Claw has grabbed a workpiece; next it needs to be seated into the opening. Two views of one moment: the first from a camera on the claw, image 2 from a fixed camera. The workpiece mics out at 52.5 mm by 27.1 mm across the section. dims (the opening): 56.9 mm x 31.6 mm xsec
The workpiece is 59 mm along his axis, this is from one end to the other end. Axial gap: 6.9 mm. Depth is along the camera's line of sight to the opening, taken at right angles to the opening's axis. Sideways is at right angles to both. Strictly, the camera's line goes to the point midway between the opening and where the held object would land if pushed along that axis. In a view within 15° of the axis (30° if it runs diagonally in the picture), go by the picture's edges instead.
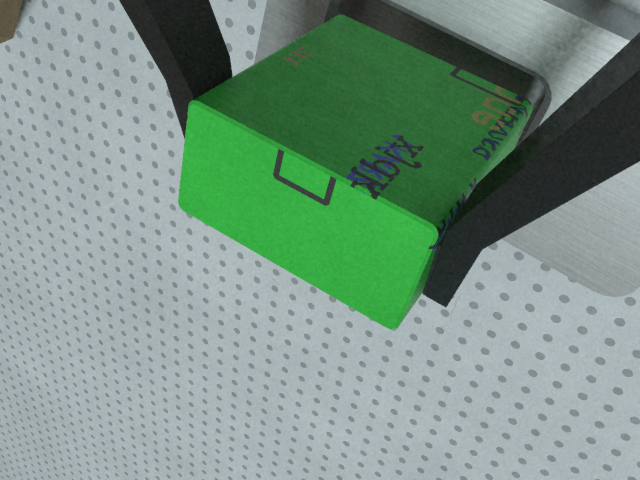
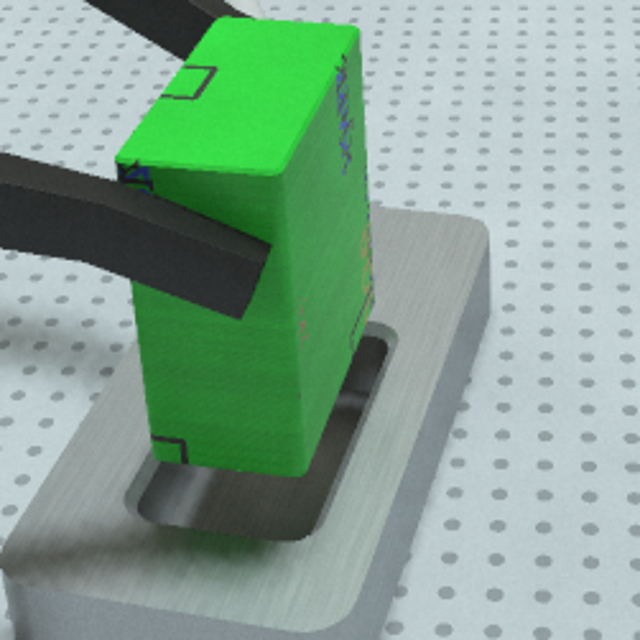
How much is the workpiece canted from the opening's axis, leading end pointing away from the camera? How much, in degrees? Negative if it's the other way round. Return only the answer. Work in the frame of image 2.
-0.8
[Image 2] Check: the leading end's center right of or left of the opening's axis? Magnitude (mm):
right, 0.9 mm
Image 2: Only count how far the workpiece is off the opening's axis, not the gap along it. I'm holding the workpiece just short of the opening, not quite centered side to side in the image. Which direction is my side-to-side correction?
Leftward.
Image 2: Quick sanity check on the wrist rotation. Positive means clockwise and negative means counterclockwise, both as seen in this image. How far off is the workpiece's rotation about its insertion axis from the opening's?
-1.9°
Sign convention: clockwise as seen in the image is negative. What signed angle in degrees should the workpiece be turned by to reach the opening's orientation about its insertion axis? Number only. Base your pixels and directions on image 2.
-1.9
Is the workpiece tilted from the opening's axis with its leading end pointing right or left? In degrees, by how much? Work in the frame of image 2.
left, 0.4°
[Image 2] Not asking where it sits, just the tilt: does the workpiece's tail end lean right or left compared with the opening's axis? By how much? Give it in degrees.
right, 0.4°
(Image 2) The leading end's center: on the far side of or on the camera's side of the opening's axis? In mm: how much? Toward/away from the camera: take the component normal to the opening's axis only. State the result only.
far side, 2.0 mm
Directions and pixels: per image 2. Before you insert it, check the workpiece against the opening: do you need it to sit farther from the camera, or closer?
Closer
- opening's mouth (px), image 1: (419, 90)
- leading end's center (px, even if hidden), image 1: (415, 104)
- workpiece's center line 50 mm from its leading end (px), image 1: (316, 196)
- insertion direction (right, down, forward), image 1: [0.50, -0.49, 0.71]
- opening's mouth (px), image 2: (269, 413)
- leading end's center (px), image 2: (270, 375)
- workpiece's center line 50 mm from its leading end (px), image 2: (249, 133)
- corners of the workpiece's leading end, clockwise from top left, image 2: (244, 288), (373, 301), (301, 478), (153, 460)
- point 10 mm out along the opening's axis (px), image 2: (265, 369)
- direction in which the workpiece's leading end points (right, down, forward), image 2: [0.04, 0.90, 0.43]
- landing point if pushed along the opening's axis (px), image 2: (273, 405)
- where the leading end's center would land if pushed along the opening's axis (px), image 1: (426, 94)
